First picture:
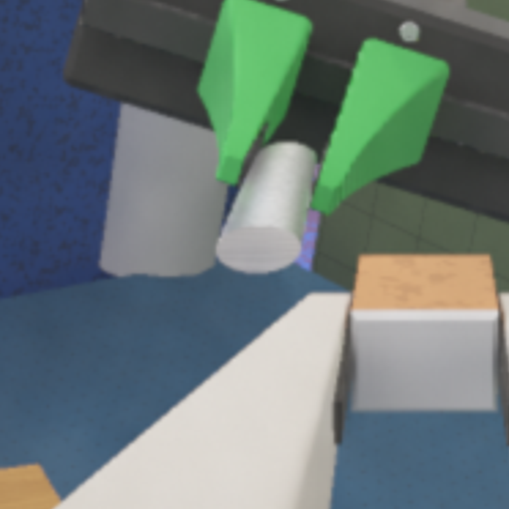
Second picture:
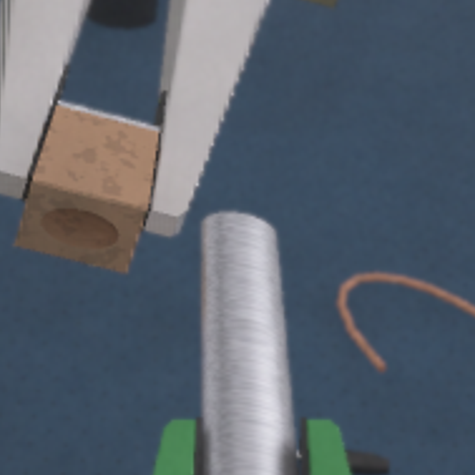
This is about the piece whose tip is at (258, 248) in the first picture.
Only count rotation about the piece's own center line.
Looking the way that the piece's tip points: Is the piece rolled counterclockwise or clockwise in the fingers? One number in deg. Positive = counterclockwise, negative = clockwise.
-20
